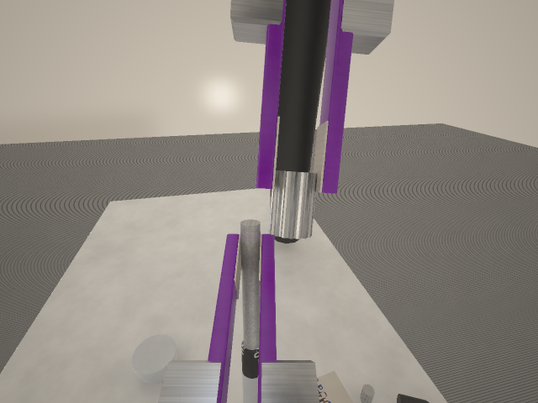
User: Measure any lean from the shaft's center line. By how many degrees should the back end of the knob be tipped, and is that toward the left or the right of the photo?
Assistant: 4°, toward the left.
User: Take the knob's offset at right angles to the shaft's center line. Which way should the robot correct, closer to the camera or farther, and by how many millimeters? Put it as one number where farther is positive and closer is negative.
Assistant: +18.1 mm
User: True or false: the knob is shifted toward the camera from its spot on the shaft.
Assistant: True
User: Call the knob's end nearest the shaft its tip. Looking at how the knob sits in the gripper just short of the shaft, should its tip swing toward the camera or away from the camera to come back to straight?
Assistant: Its tip should swing 8° away from the camera.
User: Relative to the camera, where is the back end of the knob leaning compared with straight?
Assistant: Away from the camera
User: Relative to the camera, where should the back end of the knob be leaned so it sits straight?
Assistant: Toward the camera
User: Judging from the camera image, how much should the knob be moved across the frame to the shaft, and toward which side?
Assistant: 15.3 mm toward the left
